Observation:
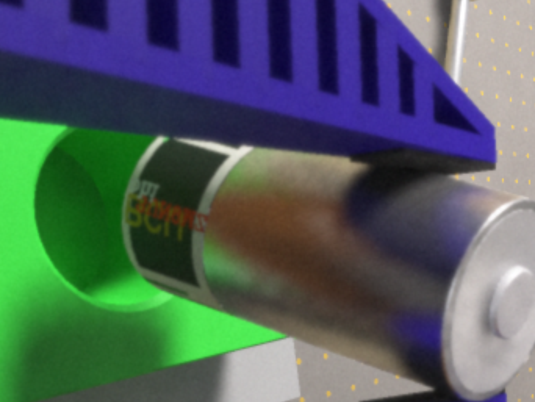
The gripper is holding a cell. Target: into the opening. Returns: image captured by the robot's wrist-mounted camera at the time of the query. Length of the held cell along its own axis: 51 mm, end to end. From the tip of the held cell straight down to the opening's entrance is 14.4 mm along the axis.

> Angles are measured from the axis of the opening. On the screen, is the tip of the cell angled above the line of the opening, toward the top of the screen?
Yes

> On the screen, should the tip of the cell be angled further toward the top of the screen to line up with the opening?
No

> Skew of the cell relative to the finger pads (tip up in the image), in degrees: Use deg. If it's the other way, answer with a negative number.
18

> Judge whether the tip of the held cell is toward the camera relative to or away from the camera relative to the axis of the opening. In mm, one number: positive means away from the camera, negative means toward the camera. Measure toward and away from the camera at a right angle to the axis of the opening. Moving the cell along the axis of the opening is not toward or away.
0

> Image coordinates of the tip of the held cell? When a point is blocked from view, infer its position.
(202, 205)

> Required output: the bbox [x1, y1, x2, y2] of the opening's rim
[40, 122, 200, 303]

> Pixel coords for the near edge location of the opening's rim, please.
(41, 221)

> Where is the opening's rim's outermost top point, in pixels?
(112, 122)

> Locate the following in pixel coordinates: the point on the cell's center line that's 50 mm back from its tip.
(507, 301)

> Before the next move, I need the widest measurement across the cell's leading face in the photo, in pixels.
186 px

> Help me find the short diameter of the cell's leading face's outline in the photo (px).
145 px

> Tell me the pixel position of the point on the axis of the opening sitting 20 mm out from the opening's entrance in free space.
(234, 202)

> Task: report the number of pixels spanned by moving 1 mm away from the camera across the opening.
5.9

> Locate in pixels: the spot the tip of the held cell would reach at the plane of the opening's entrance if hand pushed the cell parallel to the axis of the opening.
(126, 213)
